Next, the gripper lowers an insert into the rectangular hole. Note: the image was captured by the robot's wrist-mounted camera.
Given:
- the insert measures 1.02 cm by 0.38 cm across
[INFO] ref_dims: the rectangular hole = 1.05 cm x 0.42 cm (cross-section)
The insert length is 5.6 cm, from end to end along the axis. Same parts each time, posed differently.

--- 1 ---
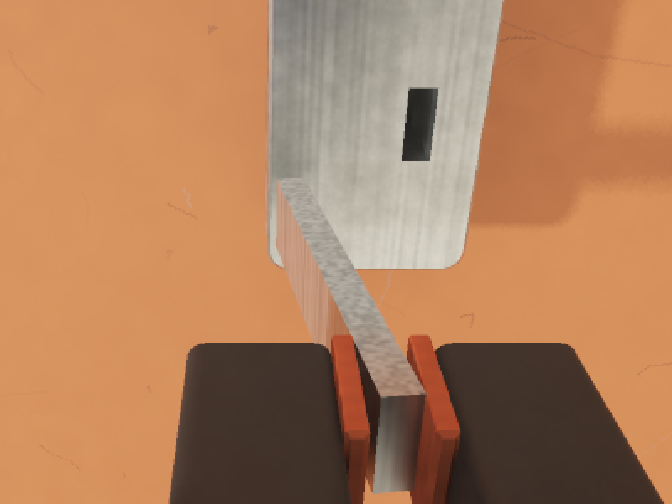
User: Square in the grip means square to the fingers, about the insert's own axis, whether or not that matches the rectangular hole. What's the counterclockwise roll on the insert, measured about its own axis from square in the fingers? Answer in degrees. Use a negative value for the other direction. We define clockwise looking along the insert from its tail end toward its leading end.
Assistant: 0
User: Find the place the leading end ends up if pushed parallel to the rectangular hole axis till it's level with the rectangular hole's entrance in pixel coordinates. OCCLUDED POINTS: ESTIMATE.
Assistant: [287, 193]

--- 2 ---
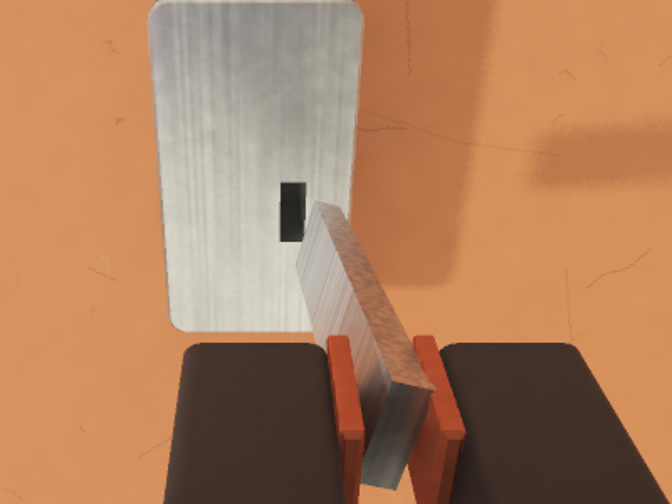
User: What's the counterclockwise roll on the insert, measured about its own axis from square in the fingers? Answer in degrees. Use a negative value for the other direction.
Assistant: -15
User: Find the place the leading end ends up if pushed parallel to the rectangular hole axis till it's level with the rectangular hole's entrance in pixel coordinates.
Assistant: [311, 195]

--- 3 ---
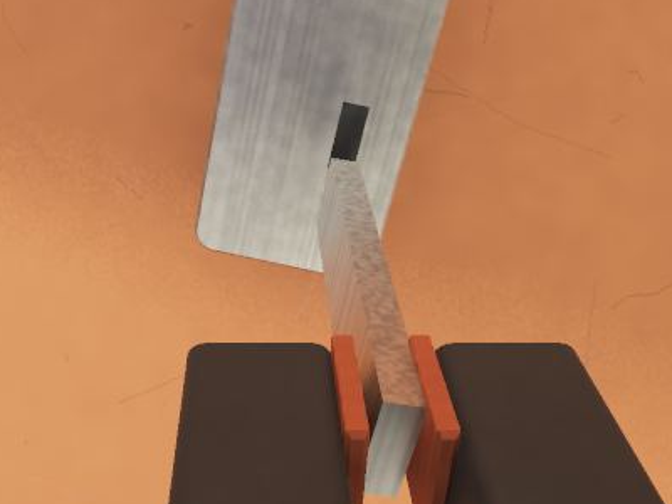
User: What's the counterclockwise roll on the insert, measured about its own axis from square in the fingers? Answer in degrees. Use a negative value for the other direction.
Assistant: -9
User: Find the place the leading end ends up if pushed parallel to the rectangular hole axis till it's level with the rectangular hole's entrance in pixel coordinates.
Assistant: [334, 163]

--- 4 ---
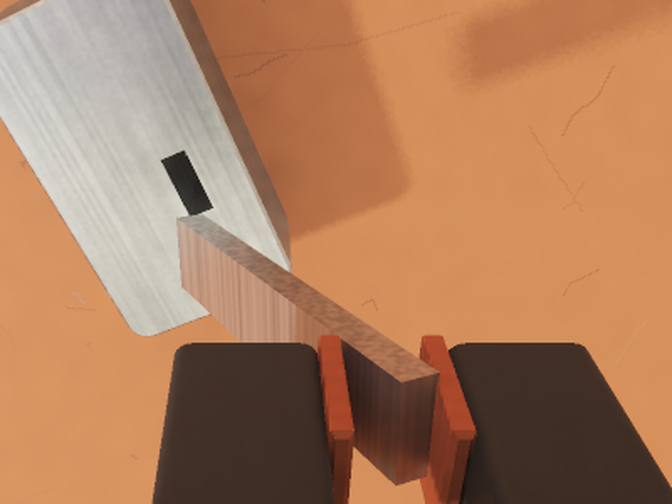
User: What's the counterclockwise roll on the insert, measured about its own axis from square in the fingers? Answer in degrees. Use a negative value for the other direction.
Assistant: 2
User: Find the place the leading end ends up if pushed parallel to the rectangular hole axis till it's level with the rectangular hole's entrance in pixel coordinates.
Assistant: [199, 198]
